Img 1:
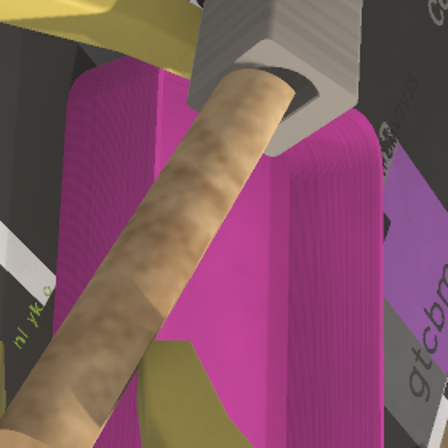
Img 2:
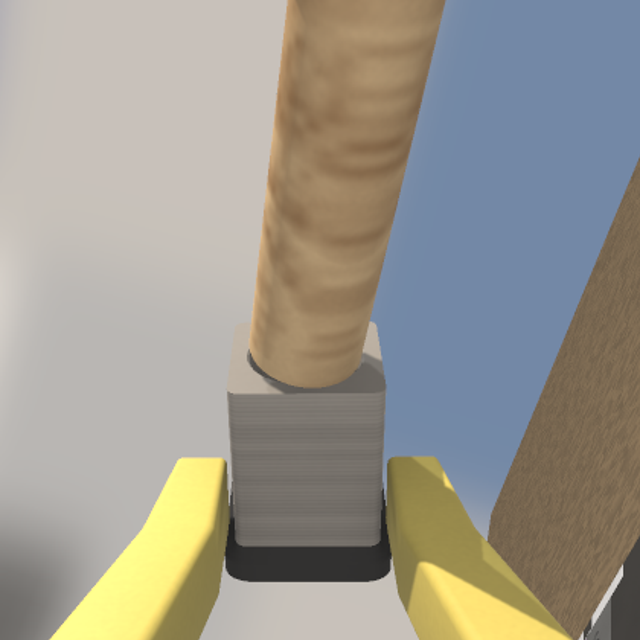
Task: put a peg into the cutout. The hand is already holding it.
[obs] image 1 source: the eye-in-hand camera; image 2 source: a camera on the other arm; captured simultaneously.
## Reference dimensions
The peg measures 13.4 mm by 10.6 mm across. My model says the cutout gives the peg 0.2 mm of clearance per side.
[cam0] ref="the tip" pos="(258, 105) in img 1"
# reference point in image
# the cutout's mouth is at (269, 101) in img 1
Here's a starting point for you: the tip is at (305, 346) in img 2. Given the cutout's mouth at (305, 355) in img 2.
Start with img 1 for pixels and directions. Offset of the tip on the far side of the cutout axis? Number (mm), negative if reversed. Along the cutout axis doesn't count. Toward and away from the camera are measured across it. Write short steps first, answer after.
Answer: Img 1: tip at (258, 105), cutout at (269, 101)
Img 2: tip at (305, 346), cutout at (305, 355)
Let g be the gap along the axis, d the offset away from img 1's camera, and s the offset to the right in img 1
s ≈ -1.5 mm
In img 1 it looks 0.7 mm out along the axis: 0.72 g + 0.69 d = 0.7
In img 2 it looks 0.0 mm across the axis (right is positive): 0.79 d - 0.62 s = 0.0
Solving: g = 2.1 mm, d = -1.2 mm
Answer: -1.2
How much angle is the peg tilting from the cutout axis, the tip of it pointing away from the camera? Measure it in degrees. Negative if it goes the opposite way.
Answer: 4
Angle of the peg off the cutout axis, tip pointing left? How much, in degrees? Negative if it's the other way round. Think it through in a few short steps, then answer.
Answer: Tip at (258, 105)
50 mm back along its center line: (101, 364)
If it were straight, that would be at (222, 411)
The difference has a component of 124.2 px left
At about 8.43 px/mm, that's 124.2 / 8.43 = 14.7 mm
Its tail end leans asin(14.7 / 50) = 17° that way, so its tip points right
Answer: -17
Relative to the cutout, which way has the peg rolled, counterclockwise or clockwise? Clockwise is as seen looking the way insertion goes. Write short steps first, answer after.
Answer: Across its tip, its midline runs from (226, 89) to (291, 122)
Matched to the cutout, that would run from (233, 81) to (283, 130)
So it's rolled about 24° counterclockwise
Answer: Counterclockwise
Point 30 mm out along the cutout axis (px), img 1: (251, 266)
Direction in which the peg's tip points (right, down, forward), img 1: [0.51, -0.70, 0.49]
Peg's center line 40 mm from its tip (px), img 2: (362, 19)
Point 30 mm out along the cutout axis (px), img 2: (303, 105)
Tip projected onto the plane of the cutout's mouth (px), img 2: (305, 362)
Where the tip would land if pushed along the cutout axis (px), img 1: (259, 95)
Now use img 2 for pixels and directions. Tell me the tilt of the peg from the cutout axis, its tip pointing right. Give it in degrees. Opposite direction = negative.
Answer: -8
